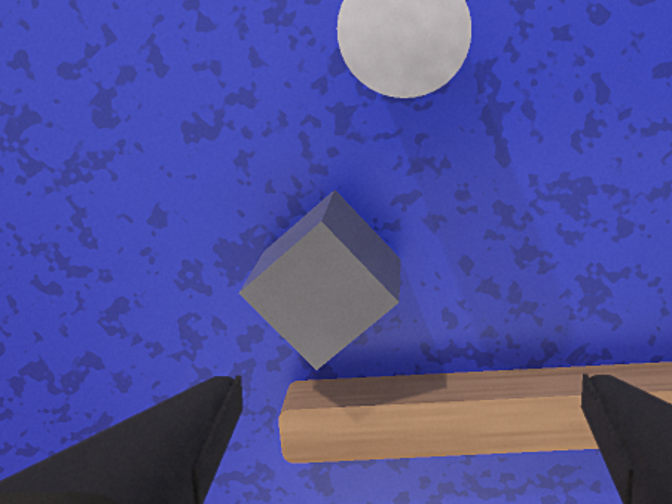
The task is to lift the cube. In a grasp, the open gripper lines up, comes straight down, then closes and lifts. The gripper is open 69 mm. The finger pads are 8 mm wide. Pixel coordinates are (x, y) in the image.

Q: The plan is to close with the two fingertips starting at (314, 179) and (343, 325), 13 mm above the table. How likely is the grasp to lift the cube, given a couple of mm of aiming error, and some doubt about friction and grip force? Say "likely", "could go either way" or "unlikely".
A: could go either way
